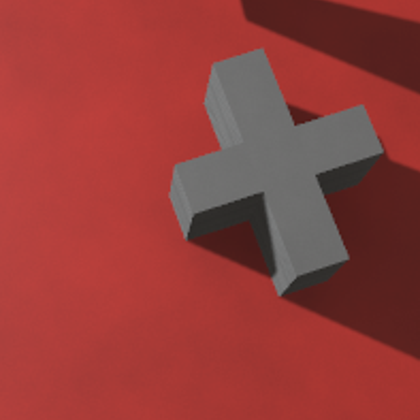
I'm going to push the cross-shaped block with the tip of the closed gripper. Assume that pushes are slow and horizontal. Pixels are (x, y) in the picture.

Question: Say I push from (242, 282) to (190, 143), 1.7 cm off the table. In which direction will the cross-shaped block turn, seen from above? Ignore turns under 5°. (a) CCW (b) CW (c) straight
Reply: b

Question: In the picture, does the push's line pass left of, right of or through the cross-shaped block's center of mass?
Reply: Left of it

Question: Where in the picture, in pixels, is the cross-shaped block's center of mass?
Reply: (271, 175)
